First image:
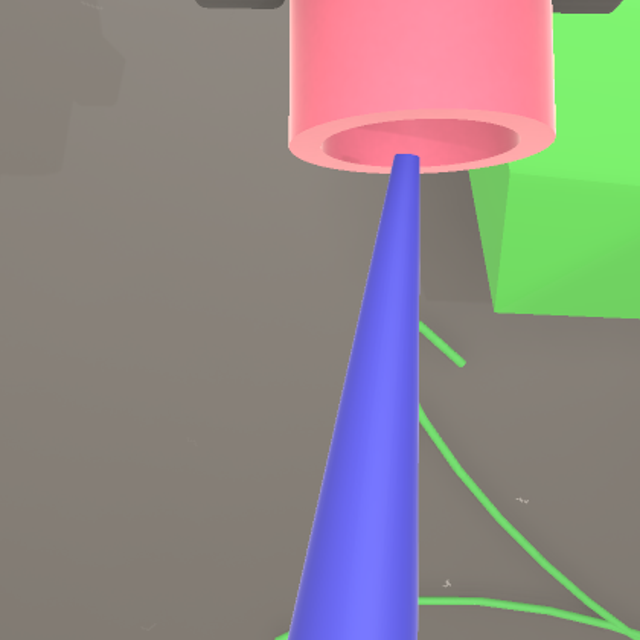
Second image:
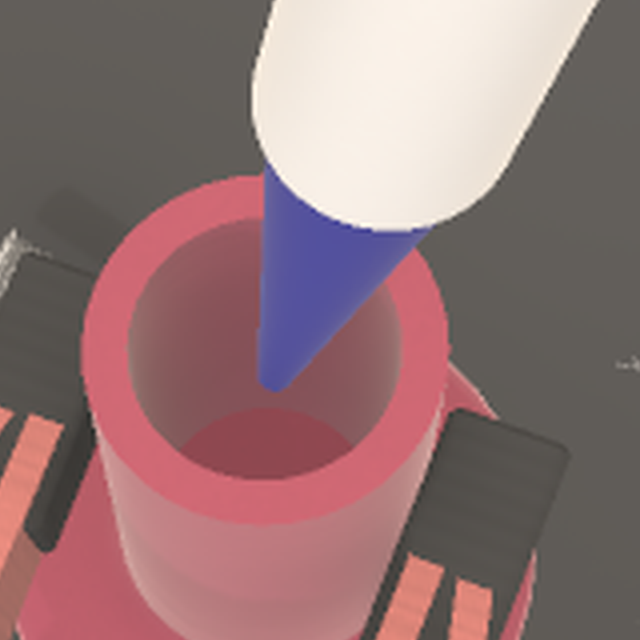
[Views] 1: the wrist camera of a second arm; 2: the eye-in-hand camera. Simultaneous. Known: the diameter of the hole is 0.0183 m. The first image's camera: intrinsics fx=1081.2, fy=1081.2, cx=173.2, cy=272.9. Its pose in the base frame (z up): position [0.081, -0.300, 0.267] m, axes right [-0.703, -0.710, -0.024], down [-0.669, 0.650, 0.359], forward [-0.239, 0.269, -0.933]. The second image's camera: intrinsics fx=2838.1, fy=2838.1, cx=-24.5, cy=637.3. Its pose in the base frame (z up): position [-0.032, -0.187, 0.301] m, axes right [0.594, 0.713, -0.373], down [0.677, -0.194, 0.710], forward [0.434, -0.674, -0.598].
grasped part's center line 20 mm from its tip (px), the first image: x=383, y=372
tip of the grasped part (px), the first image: x=407, y=156
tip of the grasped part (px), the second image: x=274, y=374

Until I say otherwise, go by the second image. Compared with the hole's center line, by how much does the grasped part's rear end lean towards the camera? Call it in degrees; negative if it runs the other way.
0
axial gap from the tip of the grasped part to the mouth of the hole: 1.6 mm
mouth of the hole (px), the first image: x=418, y=145
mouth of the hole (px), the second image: x=264, y=347

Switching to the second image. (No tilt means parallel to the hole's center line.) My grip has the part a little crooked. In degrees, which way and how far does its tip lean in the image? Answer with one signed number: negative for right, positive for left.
7°

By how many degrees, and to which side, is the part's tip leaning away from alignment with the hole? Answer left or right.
7 degrees, left
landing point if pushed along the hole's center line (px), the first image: x=406, y=139
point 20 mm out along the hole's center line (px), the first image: x=421, y=357

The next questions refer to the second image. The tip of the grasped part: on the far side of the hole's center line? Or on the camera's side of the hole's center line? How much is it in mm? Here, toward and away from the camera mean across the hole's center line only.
2.3 mm to the camera's side
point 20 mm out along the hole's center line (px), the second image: x=262, y=247
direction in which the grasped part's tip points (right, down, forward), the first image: [0.13, -0.99, 0.09]
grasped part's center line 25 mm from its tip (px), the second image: x=326, y=247
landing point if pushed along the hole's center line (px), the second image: x=275, y=381
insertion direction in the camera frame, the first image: [0.02, -0.99, 0.13]

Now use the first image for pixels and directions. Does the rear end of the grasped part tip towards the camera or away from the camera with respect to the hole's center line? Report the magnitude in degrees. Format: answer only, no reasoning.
1 degree away
